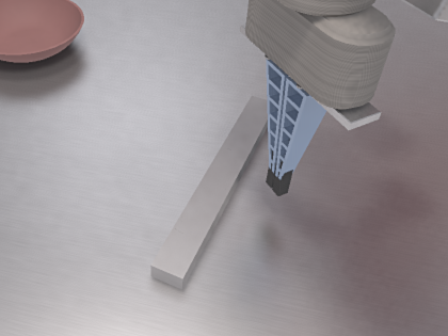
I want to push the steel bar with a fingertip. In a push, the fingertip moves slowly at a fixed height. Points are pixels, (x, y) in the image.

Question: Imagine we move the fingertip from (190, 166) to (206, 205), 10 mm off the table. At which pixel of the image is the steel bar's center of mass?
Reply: (222, 177)

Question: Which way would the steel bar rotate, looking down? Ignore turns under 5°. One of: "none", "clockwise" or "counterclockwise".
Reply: counterclockwise
